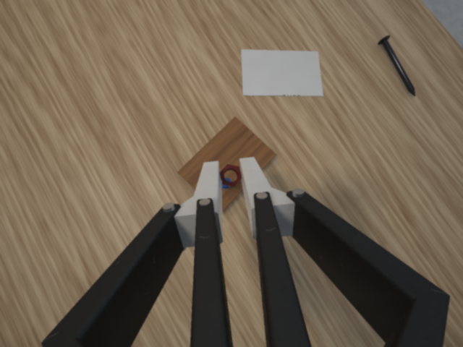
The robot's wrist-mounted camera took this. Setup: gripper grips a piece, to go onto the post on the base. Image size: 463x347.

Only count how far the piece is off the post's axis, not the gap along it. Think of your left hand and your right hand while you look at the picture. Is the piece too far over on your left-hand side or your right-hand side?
It's too far over on the right-hand side.
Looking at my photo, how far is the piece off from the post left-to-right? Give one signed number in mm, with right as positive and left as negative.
+1.6 mm
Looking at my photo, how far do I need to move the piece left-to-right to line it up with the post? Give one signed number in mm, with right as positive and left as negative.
-1.6 mm
